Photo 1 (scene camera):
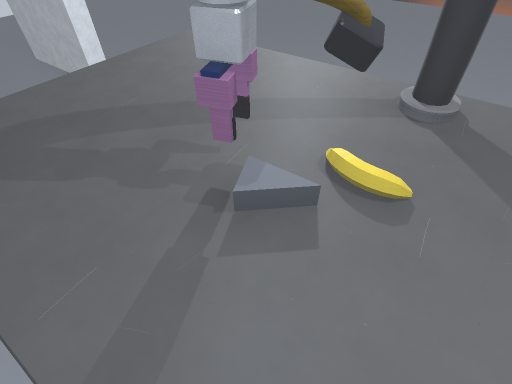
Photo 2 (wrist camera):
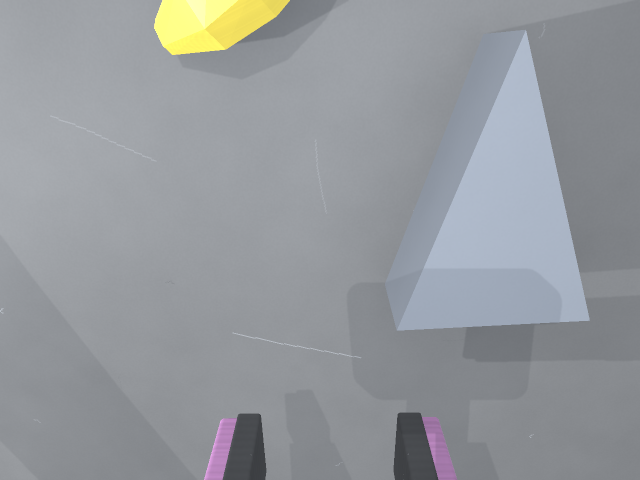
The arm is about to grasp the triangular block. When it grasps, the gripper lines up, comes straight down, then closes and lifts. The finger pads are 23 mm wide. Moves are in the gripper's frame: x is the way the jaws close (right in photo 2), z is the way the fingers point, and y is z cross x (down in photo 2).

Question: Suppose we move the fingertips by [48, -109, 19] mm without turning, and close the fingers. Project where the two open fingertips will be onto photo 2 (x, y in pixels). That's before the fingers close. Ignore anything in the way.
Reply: [436, 61] and [602, 58]

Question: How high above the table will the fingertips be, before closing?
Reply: 32 mm

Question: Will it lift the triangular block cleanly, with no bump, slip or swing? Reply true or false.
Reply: false

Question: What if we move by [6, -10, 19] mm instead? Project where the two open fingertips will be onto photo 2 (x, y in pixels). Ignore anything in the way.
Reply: [287, 374] and [406, 373]
